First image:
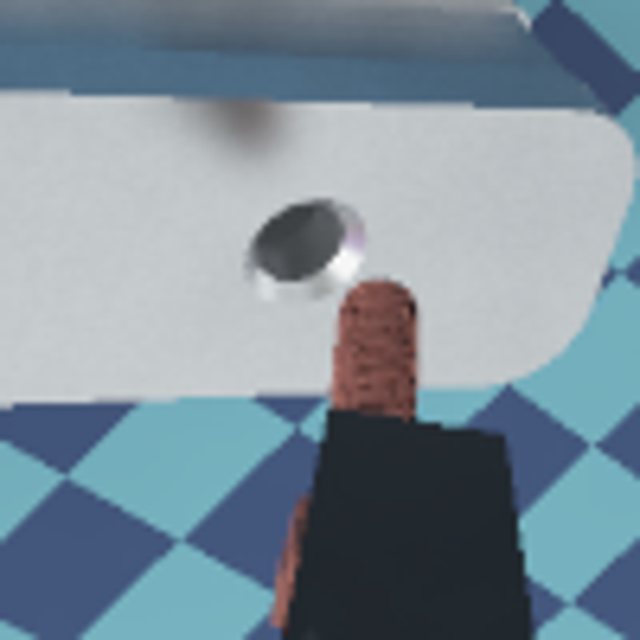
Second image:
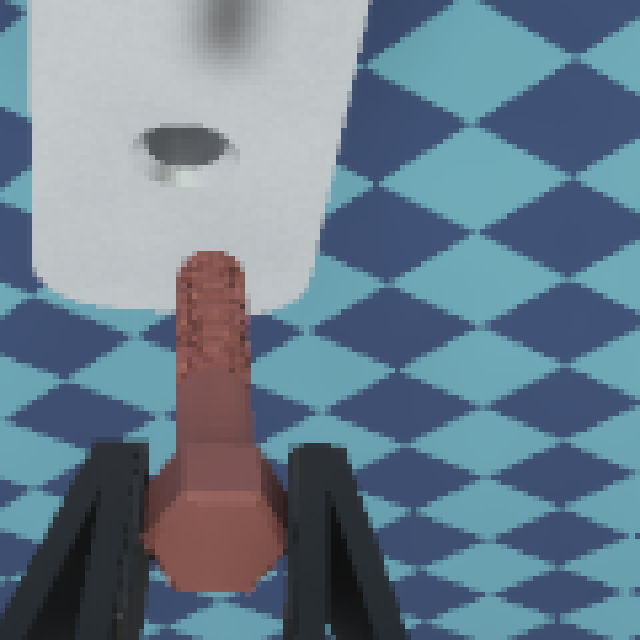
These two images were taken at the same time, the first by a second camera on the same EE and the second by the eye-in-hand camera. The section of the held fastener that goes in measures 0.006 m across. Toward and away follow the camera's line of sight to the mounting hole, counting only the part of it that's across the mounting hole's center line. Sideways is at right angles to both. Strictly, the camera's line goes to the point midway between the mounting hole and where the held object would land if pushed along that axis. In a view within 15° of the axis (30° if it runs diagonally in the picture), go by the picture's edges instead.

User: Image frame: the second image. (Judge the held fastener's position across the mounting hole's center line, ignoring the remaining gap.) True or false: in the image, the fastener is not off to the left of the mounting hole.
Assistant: True

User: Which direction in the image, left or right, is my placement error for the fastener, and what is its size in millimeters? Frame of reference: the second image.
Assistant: Right, 2.9 mm

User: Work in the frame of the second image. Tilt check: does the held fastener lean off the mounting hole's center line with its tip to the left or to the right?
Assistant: Left

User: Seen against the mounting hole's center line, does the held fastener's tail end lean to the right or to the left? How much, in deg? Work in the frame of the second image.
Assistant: 2.4 degrees right

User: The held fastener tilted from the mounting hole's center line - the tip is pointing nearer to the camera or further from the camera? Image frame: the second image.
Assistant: Further

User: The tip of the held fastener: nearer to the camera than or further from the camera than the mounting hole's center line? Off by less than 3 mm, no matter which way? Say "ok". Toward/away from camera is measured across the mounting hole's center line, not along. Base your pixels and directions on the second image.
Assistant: ok
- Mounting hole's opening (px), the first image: (306, 252)
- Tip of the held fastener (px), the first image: (379, 312)
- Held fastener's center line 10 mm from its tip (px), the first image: (374, 388)
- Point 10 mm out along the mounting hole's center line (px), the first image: (353, 330)
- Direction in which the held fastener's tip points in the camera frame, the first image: [-0.04, -0.42, 0.91]
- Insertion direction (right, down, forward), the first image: [-0.43, -0.51, 0.75]
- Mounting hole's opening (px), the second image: (184, 156)
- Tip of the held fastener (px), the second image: (211, 276)
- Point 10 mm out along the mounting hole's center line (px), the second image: (178, 252)
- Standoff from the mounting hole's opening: 0.0119 m
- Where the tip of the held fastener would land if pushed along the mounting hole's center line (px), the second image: (217, 162)
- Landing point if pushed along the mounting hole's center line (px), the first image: (321, 220)
